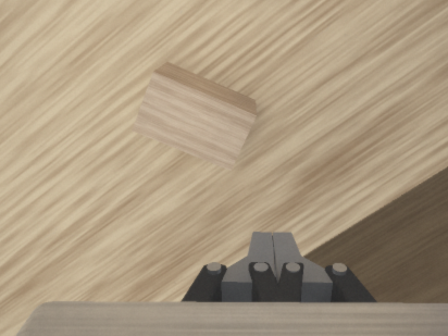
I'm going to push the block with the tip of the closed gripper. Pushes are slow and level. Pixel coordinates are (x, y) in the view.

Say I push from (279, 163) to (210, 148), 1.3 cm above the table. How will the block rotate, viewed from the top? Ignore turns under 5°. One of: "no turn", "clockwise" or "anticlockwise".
clockwise
